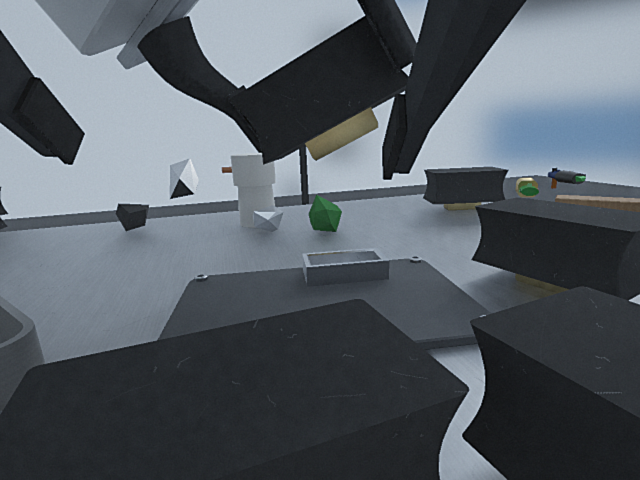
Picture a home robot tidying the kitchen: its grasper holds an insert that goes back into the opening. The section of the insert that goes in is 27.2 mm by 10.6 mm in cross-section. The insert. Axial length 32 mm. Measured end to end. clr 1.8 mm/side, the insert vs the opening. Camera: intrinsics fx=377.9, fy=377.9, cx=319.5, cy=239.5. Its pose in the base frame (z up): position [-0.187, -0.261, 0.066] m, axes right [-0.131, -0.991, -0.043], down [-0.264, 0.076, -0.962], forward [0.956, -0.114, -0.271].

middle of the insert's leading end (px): (347, 144)
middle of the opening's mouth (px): (343, 256)
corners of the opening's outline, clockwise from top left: (307, 254), (373, 249), (382, 258), (311, 264)
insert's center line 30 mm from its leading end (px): (310, 69)
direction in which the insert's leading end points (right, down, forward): [0.46, 0.87, 0.19]
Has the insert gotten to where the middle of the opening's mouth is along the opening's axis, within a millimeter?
no
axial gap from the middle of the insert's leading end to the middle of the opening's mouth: 49 mm
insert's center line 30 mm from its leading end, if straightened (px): (345, 58)
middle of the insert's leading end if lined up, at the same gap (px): (340, 143)
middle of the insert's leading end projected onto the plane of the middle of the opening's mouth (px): (350, 264)
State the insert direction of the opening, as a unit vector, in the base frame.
[0.00, 0.00, -1.00]
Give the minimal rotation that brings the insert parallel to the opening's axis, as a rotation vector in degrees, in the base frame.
[25, -6, 0]
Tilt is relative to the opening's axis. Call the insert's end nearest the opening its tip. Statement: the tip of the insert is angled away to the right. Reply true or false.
true
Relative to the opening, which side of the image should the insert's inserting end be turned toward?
Left
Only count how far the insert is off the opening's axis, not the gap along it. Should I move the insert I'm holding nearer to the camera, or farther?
I should move it farther.
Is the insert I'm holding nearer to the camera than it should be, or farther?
It's nearer than it should be.
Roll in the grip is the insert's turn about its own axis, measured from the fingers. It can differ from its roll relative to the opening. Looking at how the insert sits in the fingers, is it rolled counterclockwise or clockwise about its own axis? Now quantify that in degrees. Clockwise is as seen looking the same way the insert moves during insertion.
counterclockwise, 25°
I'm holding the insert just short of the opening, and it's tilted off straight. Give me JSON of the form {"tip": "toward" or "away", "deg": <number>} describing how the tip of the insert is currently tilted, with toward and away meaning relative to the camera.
{"tip": "toward", "deg": 2}
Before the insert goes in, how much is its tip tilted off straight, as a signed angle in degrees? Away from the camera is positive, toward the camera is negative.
-2°
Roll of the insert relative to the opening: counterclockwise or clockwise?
clockwise
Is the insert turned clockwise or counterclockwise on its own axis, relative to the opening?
clockwise
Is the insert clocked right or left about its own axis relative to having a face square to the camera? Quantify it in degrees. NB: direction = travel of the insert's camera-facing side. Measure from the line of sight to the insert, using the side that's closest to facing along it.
left, 4°
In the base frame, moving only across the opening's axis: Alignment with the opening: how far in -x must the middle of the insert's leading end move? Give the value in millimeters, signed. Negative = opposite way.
-11
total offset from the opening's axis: 11 mm
